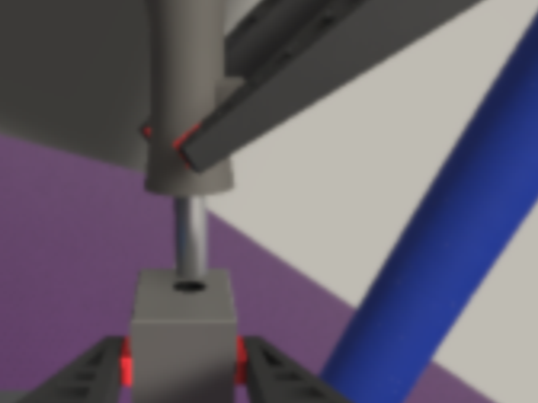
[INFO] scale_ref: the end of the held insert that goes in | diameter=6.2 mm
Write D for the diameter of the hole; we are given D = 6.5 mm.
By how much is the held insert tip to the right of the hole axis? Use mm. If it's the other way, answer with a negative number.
0
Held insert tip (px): (191, 274)
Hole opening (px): (189, 286)
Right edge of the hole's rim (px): (206, 286)
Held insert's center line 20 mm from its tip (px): (189, 171)
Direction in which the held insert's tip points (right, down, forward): [0.03, 0.91, 0.41]
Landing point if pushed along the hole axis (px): (191, 283)
